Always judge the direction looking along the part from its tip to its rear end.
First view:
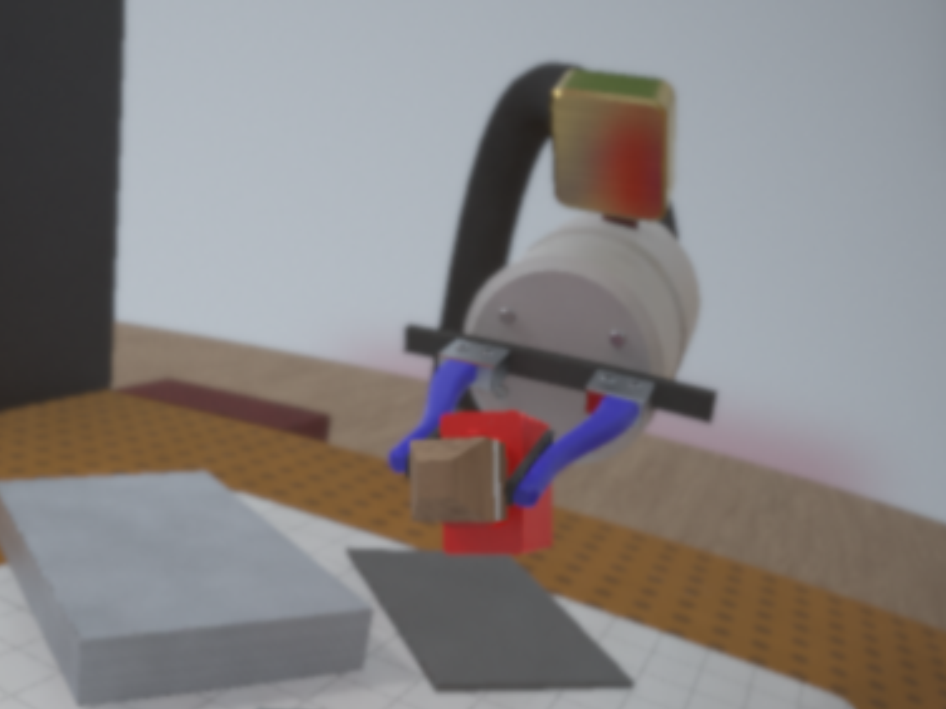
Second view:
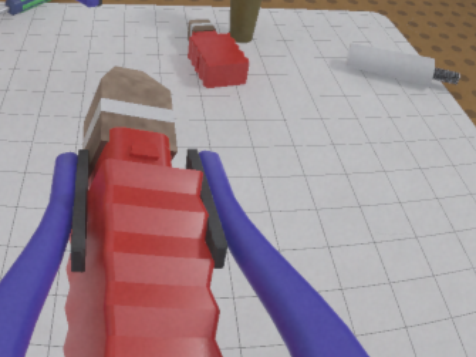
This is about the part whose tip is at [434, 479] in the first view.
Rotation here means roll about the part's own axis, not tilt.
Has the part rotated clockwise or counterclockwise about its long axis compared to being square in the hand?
Counterclockwise

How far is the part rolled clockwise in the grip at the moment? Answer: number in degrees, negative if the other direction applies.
-15.3
